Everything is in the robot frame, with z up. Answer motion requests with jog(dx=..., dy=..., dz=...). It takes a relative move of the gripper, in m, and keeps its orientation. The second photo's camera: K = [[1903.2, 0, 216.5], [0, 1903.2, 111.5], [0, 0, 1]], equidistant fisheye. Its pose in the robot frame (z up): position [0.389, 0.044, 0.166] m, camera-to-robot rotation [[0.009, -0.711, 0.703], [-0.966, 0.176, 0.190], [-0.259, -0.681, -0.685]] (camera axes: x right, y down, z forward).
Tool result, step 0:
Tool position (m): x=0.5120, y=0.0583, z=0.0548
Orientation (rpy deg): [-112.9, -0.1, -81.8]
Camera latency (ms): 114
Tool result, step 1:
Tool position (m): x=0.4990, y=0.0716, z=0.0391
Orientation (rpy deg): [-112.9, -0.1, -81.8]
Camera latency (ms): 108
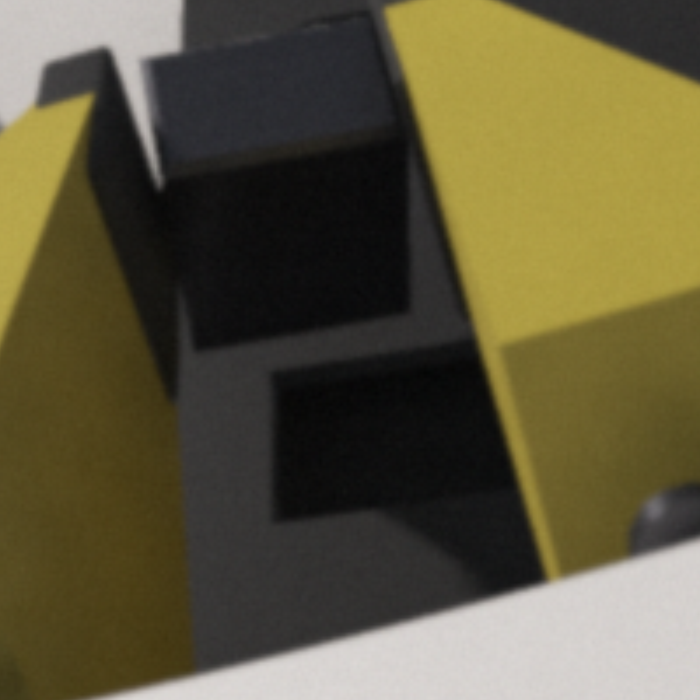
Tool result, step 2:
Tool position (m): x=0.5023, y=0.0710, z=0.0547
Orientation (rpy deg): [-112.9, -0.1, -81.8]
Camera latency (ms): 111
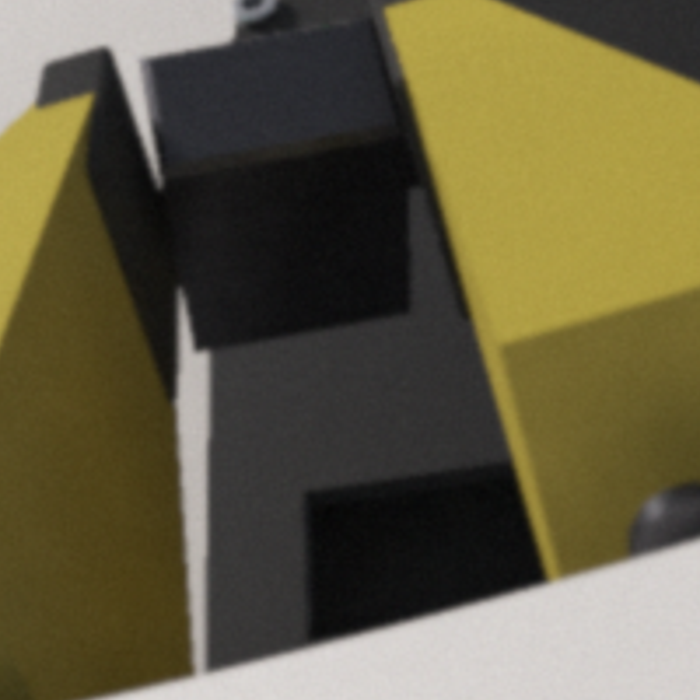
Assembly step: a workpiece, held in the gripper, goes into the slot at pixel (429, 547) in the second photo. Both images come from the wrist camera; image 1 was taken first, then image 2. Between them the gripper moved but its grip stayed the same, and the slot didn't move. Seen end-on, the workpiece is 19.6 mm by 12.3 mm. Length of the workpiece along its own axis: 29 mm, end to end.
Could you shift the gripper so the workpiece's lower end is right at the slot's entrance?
jog(dx=-0.0164, dy=-0.0078, dz=-0.0223)
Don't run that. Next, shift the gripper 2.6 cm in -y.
jog(dx=0.0000, dy=-0.0260, dz=0.0000)
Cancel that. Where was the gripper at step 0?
x=0.5120, y=0.0583, z=0.0548
